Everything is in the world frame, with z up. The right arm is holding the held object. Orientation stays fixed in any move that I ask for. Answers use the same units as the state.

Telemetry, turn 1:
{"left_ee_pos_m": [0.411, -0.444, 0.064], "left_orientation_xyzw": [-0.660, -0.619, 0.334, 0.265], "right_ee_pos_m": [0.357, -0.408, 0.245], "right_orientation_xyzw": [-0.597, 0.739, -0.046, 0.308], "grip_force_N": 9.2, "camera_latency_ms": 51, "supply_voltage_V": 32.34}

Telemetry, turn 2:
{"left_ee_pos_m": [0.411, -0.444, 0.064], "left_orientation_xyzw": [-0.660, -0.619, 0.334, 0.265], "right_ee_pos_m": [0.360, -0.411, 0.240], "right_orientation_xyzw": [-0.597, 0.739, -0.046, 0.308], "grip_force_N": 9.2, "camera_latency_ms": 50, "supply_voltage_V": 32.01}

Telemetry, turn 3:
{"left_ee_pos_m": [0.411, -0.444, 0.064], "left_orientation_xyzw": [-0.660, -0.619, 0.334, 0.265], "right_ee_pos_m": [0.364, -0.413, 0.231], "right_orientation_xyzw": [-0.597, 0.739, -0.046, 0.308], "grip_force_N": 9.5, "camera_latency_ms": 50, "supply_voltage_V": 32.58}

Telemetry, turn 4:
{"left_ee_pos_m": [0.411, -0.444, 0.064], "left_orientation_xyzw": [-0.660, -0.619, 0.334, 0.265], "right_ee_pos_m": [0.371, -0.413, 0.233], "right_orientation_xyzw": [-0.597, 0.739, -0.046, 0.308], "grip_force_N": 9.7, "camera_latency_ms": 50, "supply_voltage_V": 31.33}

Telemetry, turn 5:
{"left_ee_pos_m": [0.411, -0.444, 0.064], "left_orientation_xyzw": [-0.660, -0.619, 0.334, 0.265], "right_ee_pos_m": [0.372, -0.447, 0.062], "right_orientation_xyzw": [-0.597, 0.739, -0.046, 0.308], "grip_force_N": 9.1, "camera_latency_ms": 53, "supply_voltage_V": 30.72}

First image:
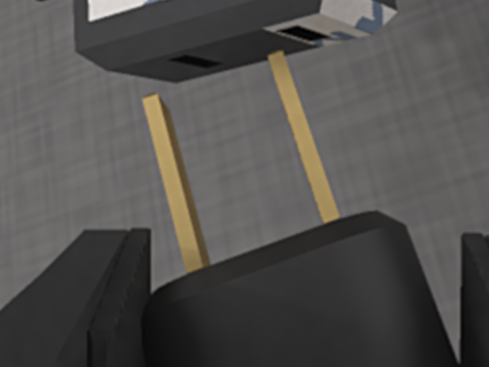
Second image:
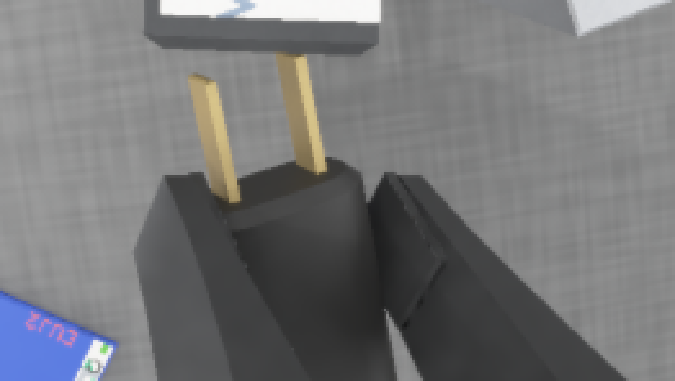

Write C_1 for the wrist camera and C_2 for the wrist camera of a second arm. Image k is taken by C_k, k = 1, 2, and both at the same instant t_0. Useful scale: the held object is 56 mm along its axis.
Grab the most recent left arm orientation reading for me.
[-0.660, -0.619, 0.334, 0.265]

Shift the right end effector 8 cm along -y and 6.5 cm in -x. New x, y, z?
[0.307, -0.527, 0.062]
